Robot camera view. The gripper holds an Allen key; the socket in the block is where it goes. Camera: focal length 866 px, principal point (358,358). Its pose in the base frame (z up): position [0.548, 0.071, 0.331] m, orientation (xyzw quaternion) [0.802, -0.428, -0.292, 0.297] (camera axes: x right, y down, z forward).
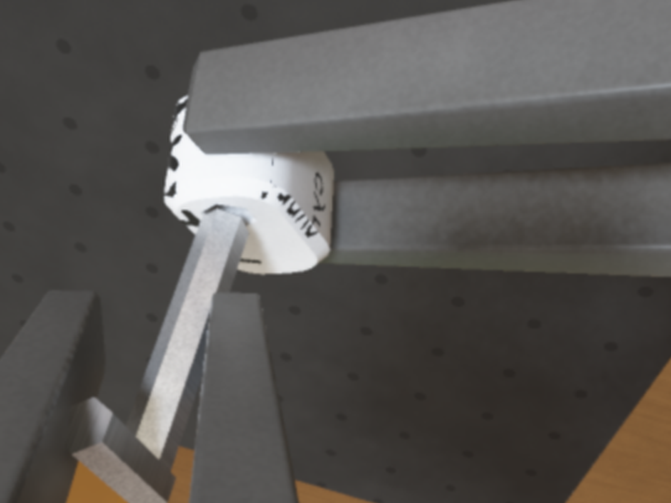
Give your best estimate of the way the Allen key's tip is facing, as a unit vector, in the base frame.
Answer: [0.18, 0.11, -0.98]
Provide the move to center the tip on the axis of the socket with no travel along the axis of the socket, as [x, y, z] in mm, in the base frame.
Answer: [0.2, -0.1, 0.0]
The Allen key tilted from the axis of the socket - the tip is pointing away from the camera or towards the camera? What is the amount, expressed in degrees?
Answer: Away, 10°
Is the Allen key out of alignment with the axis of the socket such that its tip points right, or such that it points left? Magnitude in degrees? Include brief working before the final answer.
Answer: Tip at (226,222)
30 mm back along its center line: (162,406)
If it were straight, that would be at (208,426)
The difference has a component of 45.8 px left
At about 7.8 px/mm, that's 45.8 / 7.8 = 5.9 mm
Its tail end leans asin(5.9 / 30) = 11° that way, so its tip points right
So: Right, 11°
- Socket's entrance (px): (228,216)
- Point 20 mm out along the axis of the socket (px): (216,348)
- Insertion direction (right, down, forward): [0.04, -0.96, 0.29]
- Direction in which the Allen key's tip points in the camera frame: [0.20, -0.86, 0.48]
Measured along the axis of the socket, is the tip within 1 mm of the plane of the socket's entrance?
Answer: Yes
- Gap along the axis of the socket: 0.9 mm
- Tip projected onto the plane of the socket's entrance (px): (227,217)
